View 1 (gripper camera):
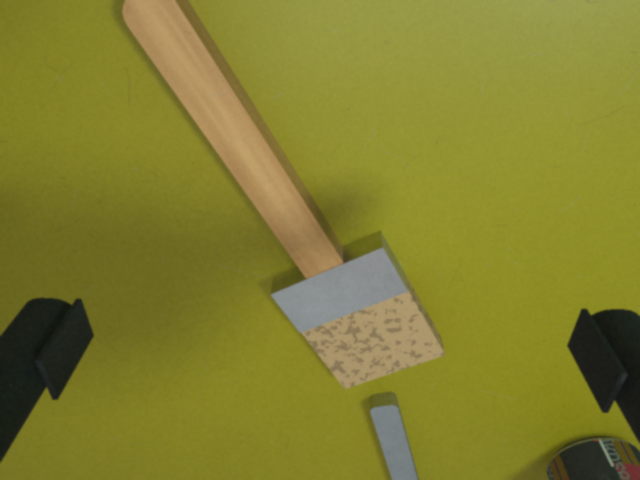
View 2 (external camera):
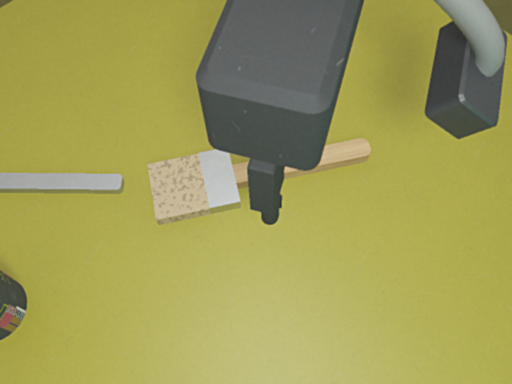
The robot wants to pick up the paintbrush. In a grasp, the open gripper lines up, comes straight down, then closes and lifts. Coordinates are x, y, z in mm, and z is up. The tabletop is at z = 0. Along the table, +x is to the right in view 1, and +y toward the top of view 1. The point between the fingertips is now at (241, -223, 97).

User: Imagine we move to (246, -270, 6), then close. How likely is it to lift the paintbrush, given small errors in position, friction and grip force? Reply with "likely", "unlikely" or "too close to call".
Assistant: likely

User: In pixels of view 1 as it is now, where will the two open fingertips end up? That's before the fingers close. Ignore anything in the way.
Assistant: (217, 253) and (470, 258)

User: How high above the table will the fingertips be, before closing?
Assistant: 6 mm

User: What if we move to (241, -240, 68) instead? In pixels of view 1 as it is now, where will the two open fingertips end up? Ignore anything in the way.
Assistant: (145, 294) and (515, 301)

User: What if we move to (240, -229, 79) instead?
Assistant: (119, 290) and (535, 299)

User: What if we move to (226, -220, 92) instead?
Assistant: (31, 293) and (501, 302)

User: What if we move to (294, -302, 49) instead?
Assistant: (325, 386) and (606, 392)

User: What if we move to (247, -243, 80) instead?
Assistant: (153, 332) and (548, 340)

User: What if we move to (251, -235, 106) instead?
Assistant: (129, 386) and (618, 397)
